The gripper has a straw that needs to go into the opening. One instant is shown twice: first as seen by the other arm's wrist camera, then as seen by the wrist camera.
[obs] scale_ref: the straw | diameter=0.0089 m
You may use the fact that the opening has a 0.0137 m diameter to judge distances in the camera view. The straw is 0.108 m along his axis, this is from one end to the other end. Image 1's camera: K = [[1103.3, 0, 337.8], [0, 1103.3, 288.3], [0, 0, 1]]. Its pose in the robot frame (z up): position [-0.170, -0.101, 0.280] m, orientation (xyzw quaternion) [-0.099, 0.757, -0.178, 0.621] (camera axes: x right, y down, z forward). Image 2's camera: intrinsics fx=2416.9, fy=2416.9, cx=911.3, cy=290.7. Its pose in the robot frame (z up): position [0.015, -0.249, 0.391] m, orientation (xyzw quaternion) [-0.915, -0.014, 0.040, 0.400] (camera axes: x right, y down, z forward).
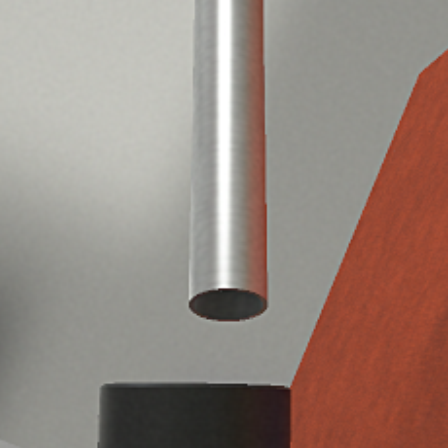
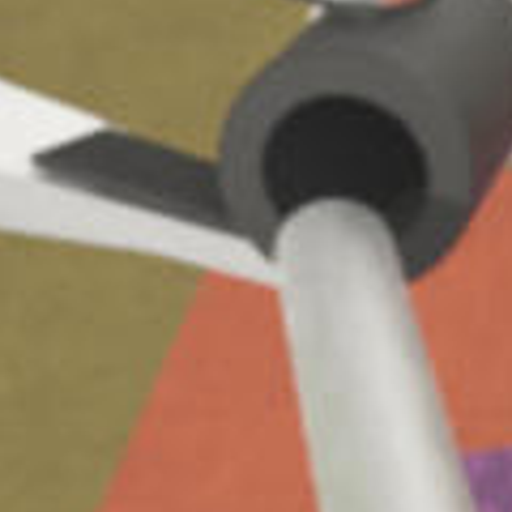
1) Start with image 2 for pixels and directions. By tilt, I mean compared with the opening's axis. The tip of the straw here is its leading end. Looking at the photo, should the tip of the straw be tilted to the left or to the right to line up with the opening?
To the right.

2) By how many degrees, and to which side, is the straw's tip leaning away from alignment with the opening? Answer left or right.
19.3 degrees, left

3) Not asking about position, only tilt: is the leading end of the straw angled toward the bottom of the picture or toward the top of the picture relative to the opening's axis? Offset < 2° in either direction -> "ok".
ok

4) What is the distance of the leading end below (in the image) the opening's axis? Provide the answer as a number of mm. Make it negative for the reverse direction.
3.4

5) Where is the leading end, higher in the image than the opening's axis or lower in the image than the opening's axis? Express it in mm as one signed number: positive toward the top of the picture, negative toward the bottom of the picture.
-3.4
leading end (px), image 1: (228, 305)
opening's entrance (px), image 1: (196, 385)
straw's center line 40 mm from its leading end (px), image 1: (229, 23)
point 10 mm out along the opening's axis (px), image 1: (199, 295)
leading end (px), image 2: (334, 255)
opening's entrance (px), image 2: (345, 175)
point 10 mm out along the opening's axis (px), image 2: (312, 217)
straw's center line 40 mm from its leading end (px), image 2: (388, 475)
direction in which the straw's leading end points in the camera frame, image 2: [-0.30, -0.36, 0.89]
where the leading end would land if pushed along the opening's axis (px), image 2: (363, 214)
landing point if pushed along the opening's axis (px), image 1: (226, 386)
